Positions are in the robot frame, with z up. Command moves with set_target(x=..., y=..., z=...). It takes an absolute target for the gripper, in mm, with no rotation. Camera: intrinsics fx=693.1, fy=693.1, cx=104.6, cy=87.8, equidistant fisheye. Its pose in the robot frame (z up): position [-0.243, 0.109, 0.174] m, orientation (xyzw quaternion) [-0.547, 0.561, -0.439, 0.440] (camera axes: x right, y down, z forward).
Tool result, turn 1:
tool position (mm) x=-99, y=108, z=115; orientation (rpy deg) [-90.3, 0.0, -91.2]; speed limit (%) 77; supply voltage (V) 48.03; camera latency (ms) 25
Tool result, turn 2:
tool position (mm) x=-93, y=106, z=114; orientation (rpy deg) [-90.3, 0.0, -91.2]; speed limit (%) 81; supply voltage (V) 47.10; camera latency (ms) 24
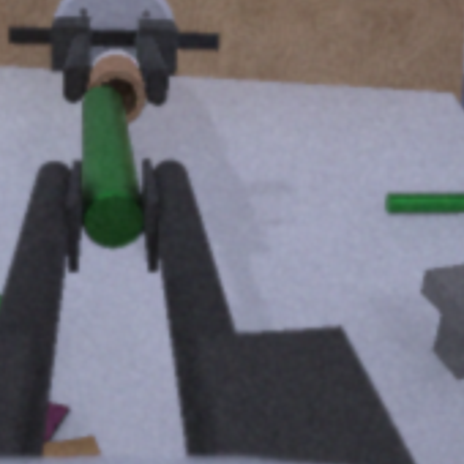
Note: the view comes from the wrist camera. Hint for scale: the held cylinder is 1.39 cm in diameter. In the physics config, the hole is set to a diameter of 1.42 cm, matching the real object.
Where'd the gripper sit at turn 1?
x=-99, y=108, z=115
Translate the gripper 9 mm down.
set_target(x=-93, y=106, z=105)
